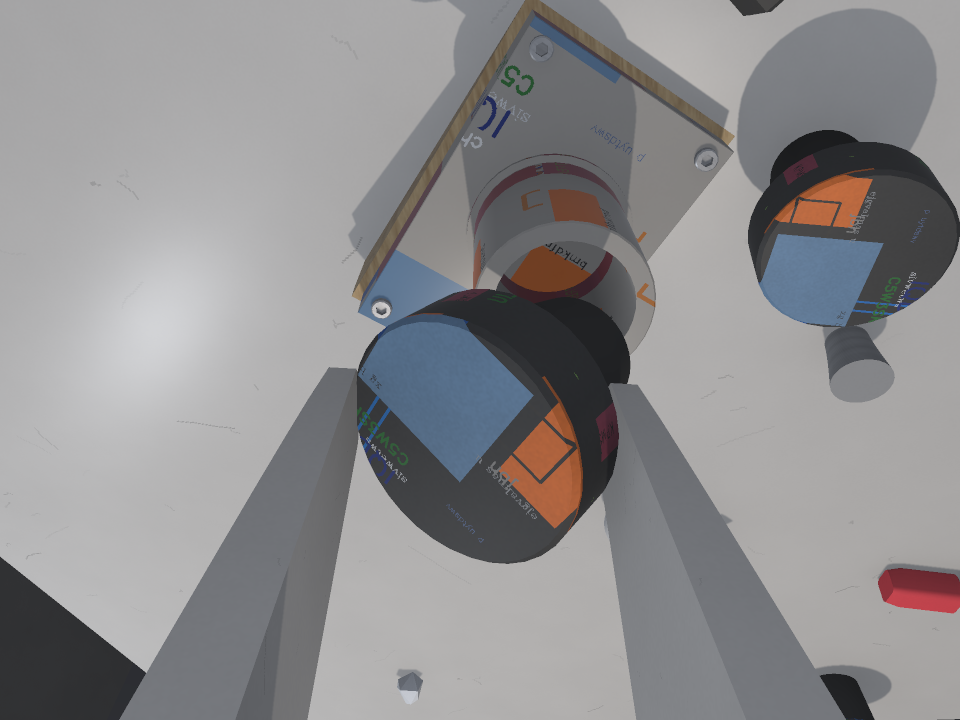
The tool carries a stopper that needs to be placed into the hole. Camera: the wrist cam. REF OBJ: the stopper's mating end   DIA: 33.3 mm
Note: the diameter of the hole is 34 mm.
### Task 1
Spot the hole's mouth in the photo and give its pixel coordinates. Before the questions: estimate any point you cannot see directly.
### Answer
[564, 307]
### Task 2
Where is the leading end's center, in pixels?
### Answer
[573, 355]
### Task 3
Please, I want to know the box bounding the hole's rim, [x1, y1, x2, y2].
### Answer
[493, 241, 636, 368]
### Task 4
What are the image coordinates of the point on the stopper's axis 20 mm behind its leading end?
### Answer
[525, 392]
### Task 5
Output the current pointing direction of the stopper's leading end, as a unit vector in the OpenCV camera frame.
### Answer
[0.55, -0.36, 0.75]
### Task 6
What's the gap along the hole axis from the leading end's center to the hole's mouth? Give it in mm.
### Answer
21.8 mm
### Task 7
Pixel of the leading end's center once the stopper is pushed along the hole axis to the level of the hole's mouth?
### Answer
[563, 307]
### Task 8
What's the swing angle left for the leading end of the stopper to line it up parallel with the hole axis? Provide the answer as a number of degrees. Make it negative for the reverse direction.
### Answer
31
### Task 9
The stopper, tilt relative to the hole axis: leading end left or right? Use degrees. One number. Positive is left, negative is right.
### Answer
-31
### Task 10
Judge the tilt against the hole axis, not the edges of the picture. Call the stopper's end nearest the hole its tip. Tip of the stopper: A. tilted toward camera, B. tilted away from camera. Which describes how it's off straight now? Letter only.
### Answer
B
